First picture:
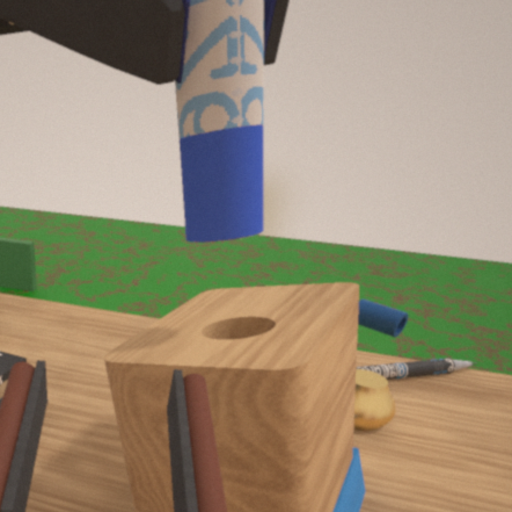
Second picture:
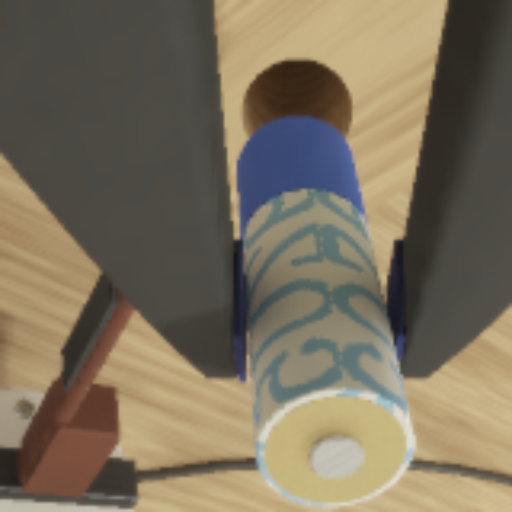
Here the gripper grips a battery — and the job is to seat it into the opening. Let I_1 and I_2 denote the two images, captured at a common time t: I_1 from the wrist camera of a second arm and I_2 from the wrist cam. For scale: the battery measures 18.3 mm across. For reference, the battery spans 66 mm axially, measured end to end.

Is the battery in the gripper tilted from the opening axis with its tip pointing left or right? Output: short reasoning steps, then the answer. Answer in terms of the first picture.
Tip at [224, 236]
30 mm back along its center line: [218, 88]
If it were straight, that would be at [212, 89]
The difference has a component of 6.3 px right
At about 4.89 px/mm, that's 6.3 / 4.89 = 1.3 mm
Its rear end leans asin(1.3 / 30) = 2° that way, so its tip points left
Final answer: Left
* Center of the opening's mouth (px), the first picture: [237, 327]
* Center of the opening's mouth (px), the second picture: [297, 113]
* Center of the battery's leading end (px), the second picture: [295, 171]
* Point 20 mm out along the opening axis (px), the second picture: [301, 170]
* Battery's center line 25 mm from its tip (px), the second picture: [308, 260]
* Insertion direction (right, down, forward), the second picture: [-0.03, -0.69, 0.72]
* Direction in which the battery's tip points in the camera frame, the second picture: [-0.07, -0.71, 0.71]
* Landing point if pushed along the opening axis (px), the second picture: [290, 106]
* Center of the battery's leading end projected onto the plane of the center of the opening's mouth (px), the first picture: [231, 327]
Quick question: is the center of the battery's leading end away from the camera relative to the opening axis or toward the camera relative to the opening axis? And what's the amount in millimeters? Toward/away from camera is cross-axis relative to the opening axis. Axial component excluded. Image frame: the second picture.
1.4 mm toward
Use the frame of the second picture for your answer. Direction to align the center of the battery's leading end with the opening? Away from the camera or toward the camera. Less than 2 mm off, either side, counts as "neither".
neither
